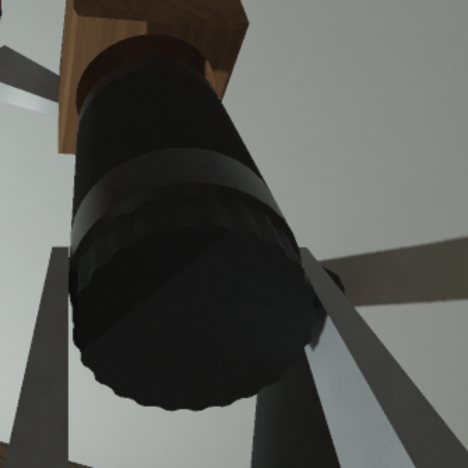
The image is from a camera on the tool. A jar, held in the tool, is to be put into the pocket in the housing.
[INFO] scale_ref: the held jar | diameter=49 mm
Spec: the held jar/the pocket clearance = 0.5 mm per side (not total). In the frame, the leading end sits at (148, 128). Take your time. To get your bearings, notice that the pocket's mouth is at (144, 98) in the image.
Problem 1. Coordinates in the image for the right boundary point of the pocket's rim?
(215, 85)

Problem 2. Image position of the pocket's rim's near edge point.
(135, 35)

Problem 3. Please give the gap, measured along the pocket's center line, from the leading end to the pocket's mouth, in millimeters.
17.6

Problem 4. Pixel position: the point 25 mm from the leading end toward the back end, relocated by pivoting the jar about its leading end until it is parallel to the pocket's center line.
(155, 177)

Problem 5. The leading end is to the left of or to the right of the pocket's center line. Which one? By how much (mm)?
0.0 mm

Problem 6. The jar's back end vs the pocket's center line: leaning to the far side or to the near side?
near side

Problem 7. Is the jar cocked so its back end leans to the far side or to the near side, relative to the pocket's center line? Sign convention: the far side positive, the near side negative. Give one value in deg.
-17

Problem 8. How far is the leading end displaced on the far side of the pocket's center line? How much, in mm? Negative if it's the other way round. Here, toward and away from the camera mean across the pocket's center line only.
-0.3
